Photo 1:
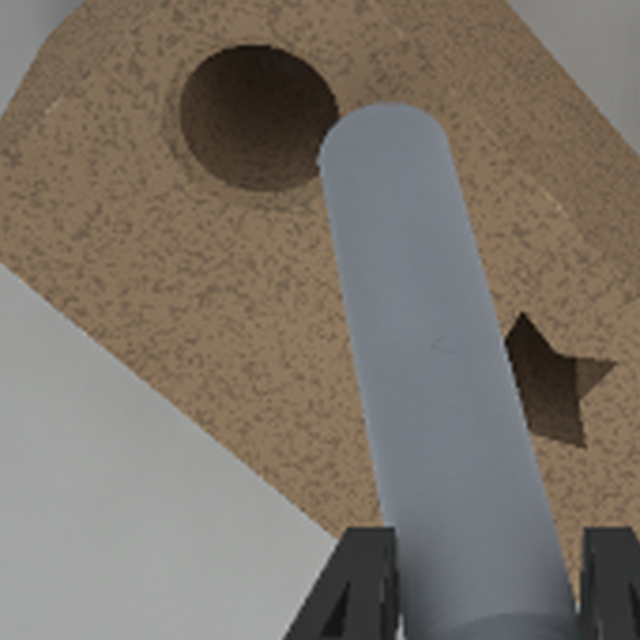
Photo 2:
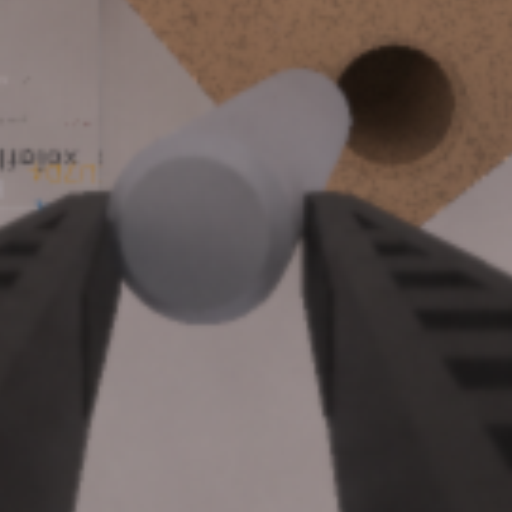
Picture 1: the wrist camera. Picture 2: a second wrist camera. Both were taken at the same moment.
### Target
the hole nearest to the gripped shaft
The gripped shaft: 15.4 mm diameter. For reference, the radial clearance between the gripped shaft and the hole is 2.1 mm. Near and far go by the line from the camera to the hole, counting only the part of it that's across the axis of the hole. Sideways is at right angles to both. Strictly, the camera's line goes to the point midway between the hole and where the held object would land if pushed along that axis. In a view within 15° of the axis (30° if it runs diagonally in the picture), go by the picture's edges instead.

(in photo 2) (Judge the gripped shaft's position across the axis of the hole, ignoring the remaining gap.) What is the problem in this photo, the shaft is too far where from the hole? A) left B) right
A
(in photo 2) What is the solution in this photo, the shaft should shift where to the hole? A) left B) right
B
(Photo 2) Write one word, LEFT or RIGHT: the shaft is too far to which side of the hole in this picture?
LEFT
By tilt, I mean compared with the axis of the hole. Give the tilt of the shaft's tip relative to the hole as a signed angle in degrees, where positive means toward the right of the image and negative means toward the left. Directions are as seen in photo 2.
+6°
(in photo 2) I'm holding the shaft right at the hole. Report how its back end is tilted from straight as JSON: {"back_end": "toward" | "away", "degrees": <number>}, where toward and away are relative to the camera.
{"back_end": "toward", "degrees": 13}
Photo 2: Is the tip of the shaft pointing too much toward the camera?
No
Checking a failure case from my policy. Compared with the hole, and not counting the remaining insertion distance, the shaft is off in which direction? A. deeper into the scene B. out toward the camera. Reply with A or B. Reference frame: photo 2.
B
